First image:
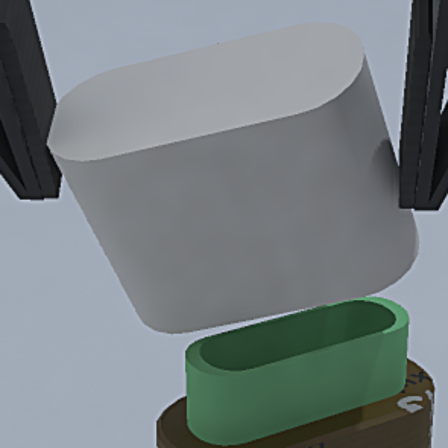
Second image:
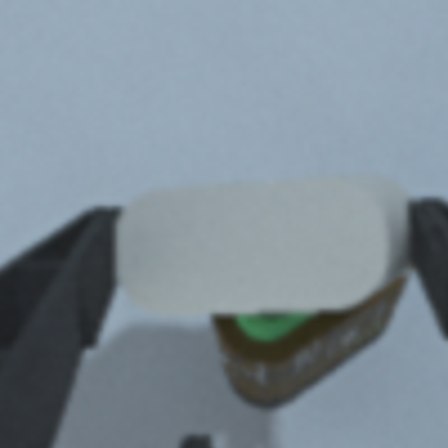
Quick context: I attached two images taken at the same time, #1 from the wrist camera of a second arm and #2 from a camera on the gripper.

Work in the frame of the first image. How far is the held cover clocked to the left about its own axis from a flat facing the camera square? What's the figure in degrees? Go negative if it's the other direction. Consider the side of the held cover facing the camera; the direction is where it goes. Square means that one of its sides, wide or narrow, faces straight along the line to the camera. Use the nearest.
16
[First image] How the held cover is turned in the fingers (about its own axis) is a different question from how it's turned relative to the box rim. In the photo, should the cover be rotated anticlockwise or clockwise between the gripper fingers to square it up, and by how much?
It should be rotated 3° clockwise between the fingers.
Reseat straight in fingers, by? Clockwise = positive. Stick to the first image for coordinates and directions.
+3°
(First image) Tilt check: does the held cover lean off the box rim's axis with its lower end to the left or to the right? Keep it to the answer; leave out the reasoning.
Right
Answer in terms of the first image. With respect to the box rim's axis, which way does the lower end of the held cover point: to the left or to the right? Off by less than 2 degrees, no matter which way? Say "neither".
Right
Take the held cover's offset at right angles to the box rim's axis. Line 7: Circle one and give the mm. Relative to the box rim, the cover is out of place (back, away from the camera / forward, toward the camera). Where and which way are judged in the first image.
Back, away from the camera, 2.0 mm
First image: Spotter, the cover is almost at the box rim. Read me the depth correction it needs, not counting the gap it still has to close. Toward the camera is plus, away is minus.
+2.0 mm
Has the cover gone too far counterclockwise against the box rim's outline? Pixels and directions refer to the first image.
No
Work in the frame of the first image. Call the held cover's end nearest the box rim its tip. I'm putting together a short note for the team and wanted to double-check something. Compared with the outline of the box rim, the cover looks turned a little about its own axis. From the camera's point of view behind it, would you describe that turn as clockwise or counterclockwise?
Clockwise
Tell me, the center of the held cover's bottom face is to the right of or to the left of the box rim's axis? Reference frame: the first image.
Left
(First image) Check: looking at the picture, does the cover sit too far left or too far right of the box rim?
Too far left
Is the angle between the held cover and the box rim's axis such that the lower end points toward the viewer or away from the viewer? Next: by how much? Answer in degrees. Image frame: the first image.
18 degrees away
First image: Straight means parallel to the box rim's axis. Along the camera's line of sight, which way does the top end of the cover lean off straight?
Toward the camera
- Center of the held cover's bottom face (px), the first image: [275, 269]
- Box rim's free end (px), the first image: [300, 333]
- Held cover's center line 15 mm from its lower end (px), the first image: [239, 182]
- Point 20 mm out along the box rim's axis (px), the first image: [302, 190]
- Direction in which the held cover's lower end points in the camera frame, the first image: [0.26, 0.67, 0.70]
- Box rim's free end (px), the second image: [319, 256]
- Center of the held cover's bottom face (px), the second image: [299, 232]
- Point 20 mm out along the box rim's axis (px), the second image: [324, 223]
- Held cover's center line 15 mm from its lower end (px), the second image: [274, 239]
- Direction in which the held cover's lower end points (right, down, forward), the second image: [0.29, 0.11, 0.95]
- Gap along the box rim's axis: 8.2 mm
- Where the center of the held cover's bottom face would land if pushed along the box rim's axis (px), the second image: [298, 245]
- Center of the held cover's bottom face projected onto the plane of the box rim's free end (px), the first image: [275, 326]
